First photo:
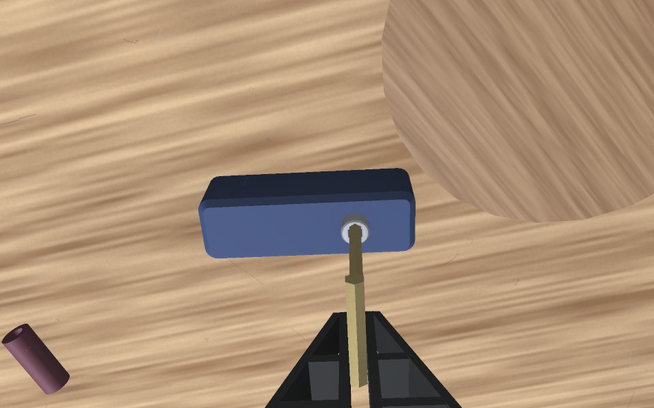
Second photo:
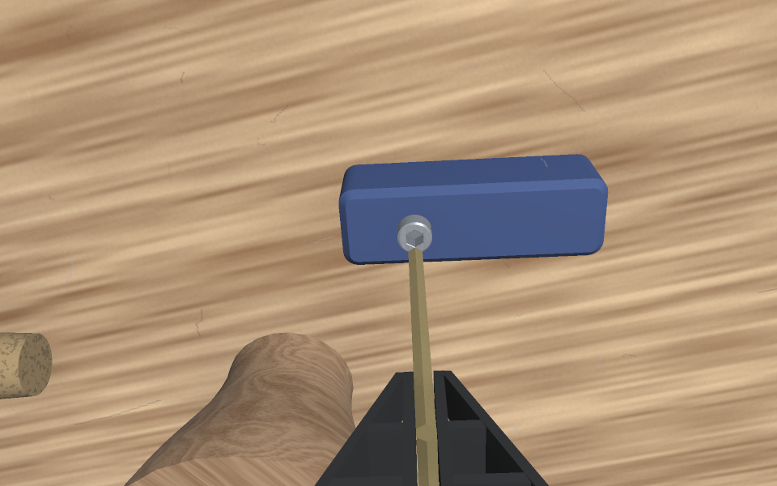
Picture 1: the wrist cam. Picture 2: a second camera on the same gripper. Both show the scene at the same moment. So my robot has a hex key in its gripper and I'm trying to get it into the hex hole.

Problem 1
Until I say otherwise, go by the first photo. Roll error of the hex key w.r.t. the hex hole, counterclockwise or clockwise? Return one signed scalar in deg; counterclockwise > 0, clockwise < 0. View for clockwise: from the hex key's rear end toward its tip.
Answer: 0
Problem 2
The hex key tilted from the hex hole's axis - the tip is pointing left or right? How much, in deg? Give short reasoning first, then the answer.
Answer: Tip at (355, 229)
50 mm back along its center line: (358, 351)
If it were straight, that would be at (361, 359)
The difference has a component of 3.2 px left
At about 5.36 px/mm, that's 3.2 / 5.36 = 0.6 mm
Its rear end leans asin(0.6 / 50) = 1° that way, so its tip points right
Final answer: 1° right
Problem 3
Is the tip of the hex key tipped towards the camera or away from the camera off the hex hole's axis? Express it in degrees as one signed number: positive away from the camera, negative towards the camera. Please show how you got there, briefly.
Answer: Tip at (355, 229)
50 mm back along its center line: (358, 351)
If it were straight, that would be at (361, 359)
The difference has a component of 8.1 px towards the camera
At about 4.14 px/mm, that's 8.1 / 4.14 = 2.0 mm
Its rear end leans asin(2.0 / 50) = 2° that way, so its tip points away from the camera
Final answer: +2
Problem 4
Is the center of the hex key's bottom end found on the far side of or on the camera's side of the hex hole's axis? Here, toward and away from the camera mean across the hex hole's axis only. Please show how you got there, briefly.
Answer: The first photo: tip at (355, 229), hex hole at (355, 233)
The second photo: tip at (415, 254), hex hole at (414, 238)
Let g be the gap along the axis, d the offset away from the first photo's camera, and s the offset to the right in the first photo
s ≈ 0.0 mm
In the first photo it looks -1.1 mm out along the axis: 0.5 g + 0.87 d = -1.1
In the second photo it looks 3.3 mm out along the axis: 0.45 g - 0.89 d + 0.02 s = 3.3
Solving: g = 2.3 mm, d = -2.6 mm
Final answer: Camera's side
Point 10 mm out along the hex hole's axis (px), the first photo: (356, 252)
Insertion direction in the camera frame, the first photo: [0.02, -0.45, 0.89]
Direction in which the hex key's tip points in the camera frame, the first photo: [0.03, -0.42, 0.91]
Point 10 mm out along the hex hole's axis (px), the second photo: (415, 260)
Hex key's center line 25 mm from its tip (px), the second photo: (419, 320)
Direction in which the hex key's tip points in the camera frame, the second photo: [0.00, -0.49, 0.87]
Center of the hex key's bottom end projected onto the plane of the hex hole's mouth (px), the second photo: (415, 249)
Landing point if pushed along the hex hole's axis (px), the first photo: (354, 225)
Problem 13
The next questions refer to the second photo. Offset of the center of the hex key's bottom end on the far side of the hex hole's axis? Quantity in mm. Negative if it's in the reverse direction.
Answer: +2.6
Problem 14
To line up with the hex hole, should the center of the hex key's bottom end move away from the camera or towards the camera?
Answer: Towards
